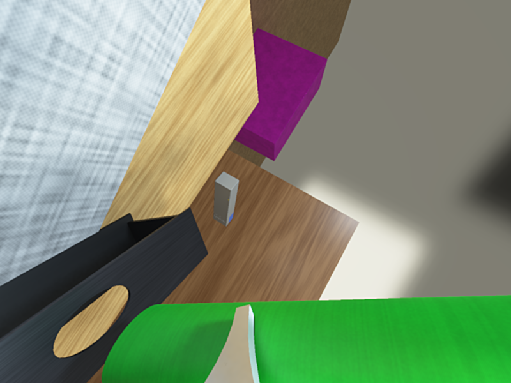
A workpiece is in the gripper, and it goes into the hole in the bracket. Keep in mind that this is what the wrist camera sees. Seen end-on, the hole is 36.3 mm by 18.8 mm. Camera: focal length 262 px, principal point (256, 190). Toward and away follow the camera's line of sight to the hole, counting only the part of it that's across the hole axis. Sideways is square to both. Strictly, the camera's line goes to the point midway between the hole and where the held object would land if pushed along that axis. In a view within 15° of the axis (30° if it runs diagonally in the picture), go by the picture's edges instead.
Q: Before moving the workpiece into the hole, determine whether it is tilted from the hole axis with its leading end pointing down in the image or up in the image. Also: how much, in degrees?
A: 5 deg down
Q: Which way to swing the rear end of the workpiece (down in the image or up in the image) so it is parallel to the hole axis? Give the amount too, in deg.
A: 5 deg down
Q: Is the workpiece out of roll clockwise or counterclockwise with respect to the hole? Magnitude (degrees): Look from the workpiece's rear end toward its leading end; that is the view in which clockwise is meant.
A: 0 deg
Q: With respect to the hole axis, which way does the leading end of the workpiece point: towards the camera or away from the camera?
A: towards
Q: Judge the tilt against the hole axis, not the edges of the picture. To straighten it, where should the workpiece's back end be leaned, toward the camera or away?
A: It should be leaned toward the camera.
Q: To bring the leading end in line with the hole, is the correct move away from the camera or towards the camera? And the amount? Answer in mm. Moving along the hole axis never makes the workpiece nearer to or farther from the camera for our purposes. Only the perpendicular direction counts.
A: 5.5 mm towards
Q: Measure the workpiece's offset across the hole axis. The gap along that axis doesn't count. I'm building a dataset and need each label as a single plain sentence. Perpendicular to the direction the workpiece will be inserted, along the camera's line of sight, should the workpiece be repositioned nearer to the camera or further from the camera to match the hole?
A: It should be repositioned nearer to the camera.
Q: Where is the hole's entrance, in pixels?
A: (97, 317)
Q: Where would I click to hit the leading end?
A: (136, 341)
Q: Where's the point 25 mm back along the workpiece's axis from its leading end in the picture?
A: (186, 343)
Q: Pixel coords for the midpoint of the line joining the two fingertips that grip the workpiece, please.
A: (255, 339)
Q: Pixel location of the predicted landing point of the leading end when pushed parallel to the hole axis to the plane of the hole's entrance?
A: (102, 335)
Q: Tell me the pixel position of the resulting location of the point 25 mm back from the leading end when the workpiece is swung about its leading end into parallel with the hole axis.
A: (182, 349)
